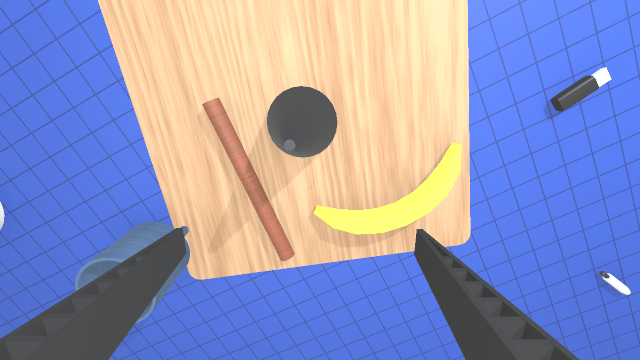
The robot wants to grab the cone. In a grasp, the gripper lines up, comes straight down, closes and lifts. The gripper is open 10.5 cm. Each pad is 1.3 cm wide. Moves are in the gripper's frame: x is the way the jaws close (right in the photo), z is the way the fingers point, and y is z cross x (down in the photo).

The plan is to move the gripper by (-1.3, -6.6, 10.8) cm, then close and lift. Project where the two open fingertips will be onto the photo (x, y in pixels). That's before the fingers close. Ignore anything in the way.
(220, 88) and (363, 88)

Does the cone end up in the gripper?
No
